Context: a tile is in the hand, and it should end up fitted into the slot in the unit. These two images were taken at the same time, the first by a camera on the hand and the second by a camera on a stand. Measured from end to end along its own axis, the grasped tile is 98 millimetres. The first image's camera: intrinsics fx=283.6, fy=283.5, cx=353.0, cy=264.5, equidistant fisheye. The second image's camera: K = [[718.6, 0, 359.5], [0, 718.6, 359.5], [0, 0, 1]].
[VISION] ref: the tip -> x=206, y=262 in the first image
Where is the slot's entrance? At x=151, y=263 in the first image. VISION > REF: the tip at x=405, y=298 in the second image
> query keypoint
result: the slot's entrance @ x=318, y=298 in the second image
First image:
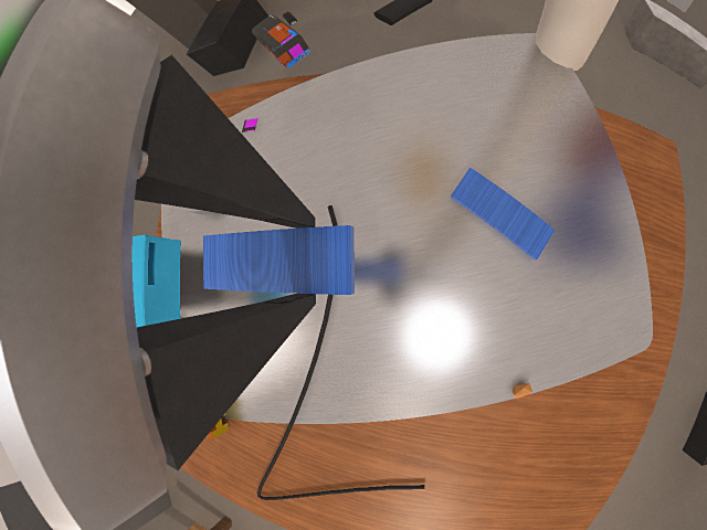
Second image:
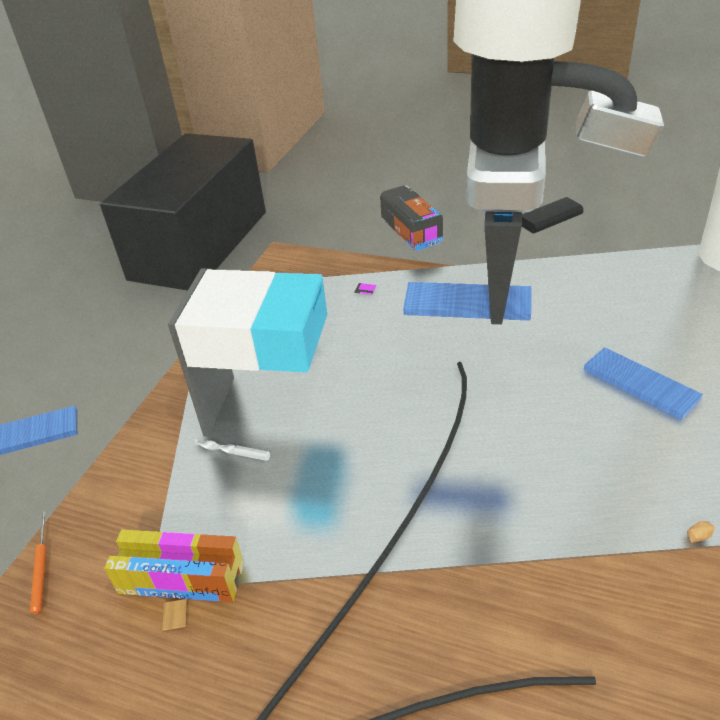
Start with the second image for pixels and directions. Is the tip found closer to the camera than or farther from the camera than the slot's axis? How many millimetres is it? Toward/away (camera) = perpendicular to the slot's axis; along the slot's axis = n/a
closer, 2.4 mm

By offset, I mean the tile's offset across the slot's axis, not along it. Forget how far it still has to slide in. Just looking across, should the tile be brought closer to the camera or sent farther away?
farther away

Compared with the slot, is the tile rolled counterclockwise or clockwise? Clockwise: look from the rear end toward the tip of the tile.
counterclockwise

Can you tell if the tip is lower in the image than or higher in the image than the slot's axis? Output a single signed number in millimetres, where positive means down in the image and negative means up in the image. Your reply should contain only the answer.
-3.6

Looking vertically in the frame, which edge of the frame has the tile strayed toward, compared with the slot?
The top edge
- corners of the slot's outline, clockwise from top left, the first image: x=149, y=242, x=155, y=243, x=154, y=284, x=147, y=285
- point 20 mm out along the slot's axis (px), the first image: x=165, y=263
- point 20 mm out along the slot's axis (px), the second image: x=341, y=299
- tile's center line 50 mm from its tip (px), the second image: x=468, y=300
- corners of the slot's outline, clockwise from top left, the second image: x=322, y=283, x=323, y=290, x=314, y=315, x=313, y=307
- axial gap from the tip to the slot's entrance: 72.8 mm
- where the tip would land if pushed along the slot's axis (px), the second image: x=317, y=294
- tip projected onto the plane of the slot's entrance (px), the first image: x=147, y=263
